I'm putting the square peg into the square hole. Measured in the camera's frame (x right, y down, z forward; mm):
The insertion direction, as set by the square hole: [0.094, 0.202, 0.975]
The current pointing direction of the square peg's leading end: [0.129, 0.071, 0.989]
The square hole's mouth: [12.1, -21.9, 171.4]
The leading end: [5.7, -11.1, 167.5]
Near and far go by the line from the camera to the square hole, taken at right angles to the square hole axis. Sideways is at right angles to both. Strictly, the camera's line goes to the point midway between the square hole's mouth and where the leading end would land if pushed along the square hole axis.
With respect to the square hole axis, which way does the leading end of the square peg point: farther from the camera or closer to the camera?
farther

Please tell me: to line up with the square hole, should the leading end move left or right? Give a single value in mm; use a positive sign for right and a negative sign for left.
7.5

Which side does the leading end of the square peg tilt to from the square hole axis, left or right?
right

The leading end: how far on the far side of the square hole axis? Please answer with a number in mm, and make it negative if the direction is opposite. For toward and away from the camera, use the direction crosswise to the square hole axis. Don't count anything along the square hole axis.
-10.5
